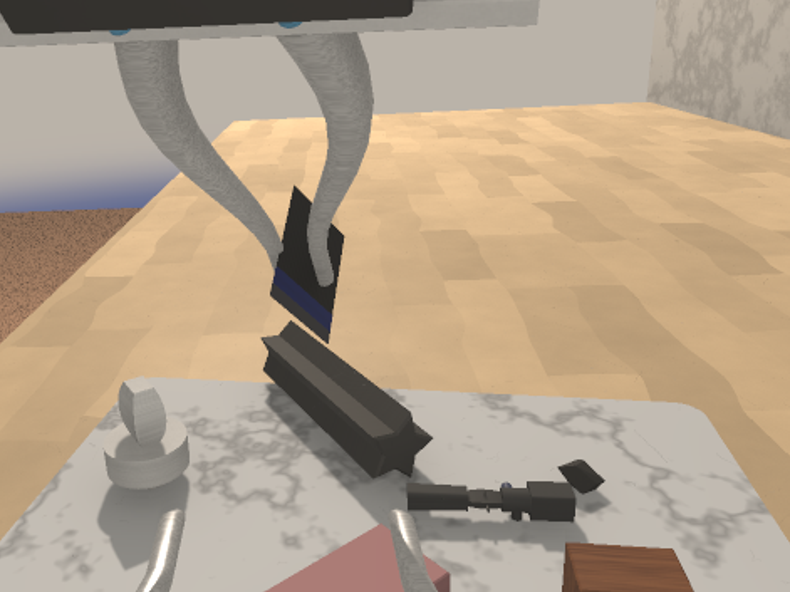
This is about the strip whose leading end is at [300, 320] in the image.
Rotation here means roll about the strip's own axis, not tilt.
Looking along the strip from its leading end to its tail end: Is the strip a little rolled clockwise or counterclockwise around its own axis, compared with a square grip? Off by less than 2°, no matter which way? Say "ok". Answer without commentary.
Counterclockwise

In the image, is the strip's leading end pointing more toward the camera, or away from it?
Toward
